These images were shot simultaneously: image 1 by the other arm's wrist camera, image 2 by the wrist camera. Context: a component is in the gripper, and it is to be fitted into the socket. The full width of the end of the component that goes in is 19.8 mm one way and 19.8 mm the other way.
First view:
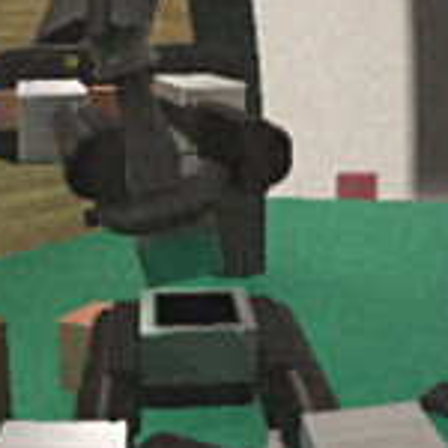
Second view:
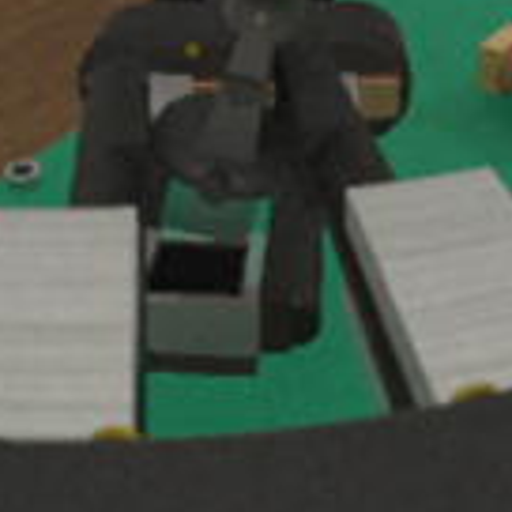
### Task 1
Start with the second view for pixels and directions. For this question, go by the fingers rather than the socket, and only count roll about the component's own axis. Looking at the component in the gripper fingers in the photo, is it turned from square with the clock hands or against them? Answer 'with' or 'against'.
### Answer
with

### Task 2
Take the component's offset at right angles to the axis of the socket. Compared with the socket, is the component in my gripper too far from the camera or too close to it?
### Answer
It's too far from the camera.

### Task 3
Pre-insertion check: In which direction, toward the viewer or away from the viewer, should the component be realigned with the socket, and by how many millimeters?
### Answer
Toward the viewer, 3 mm

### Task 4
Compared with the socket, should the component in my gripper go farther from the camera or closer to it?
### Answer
It should go closer to the camera.

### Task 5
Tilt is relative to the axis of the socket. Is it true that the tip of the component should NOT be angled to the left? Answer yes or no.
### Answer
yes

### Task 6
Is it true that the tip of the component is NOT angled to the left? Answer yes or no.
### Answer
no

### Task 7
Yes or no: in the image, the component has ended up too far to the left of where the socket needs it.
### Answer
No

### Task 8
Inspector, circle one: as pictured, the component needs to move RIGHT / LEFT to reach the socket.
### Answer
Left
